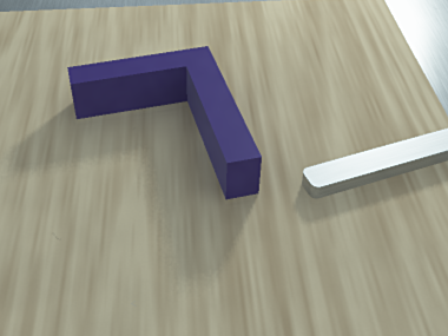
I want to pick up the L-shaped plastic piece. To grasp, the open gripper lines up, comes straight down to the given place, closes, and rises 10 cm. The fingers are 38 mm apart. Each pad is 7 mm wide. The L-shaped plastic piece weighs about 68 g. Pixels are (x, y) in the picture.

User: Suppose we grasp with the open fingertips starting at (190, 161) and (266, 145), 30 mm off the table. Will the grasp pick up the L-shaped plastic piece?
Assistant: No
